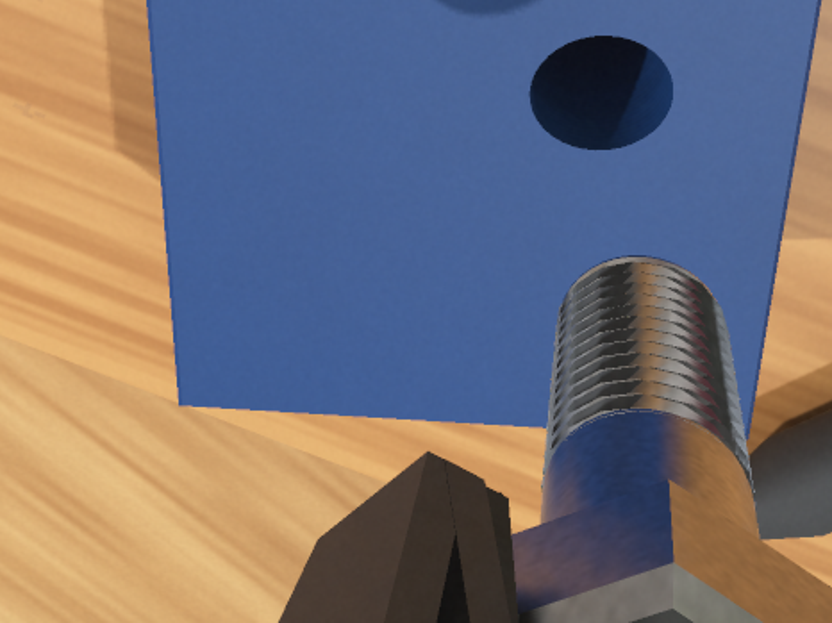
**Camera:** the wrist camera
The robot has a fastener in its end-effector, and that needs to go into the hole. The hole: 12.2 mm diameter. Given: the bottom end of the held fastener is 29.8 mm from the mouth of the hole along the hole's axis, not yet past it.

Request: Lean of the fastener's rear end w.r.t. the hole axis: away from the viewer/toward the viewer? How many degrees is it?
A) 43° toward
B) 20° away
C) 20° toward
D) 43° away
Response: C
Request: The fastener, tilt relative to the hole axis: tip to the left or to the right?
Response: right
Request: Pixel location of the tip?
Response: (640, 329)
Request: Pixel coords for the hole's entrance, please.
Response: (600, 94)
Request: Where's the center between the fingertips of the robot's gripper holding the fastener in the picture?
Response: (614, 621)
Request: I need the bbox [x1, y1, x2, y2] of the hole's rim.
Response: [529, 36, 673, 150]
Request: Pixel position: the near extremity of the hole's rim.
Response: (591, 36)
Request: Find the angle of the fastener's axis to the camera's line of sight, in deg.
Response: 23°
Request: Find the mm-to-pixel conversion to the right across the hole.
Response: 11.8
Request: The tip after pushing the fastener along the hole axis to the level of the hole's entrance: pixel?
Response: (601, 94)
